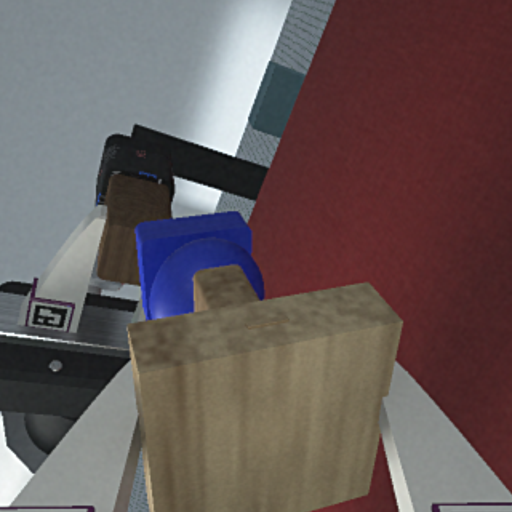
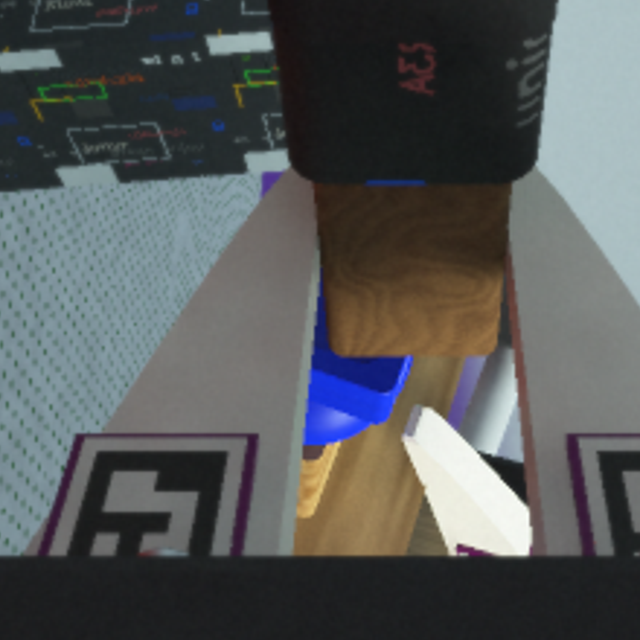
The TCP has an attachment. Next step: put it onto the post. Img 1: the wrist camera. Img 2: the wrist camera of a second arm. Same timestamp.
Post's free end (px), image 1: (135, 258)
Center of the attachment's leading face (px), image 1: (190, 262)
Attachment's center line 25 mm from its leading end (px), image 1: (211, 308)
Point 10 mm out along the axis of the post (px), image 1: (136, 275)
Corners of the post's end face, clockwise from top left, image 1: (109, 223), (177, 237), (160, 289), (95, 278)
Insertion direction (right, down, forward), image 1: [-0.18, -0.58, 0.79]
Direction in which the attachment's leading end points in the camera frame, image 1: [-0.32, -0.52, 0.79]
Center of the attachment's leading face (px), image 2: (331, 277)
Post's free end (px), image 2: (412, 284)
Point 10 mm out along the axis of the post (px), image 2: (412, 325)
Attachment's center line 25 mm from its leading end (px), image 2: (323, 347)
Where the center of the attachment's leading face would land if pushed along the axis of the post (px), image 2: (325, 198)
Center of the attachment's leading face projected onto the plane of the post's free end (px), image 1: (185, 228)
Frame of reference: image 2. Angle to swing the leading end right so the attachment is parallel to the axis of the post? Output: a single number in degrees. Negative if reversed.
-6
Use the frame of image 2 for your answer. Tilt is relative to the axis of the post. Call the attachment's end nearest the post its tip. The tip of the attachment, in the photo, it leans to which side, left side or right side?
right
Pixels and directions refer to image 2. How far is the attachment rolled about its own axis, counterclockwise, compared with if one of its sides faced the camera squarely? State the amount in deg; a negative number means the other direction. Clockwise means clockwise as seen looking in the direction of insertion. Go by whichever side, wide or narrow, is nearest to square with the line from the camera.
15
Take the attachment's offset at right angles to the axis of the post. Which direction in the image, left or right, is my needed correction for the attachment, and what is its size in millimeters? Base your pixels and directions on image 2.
Right, 12 mm
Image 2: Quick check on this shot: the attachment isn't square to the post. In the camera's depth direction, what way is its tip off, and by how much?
Toward the camera, 6°
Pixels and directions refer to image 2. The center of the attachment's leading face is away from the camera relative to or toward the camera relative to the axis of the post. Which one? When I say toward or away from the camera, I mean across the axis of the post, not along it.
Away
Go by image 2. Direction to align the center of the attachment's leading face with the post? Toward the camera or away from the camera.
Toward
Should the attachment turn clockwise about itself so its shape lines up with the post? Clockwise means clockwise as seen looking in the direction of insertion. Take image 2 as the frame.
Yes
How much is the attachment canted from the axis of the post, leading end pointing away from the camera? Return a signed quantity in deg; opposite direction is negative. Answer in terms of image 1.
3
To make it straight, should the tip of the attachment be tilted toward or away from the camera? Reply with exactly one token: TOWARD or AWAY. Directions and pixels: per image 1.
TOWARD
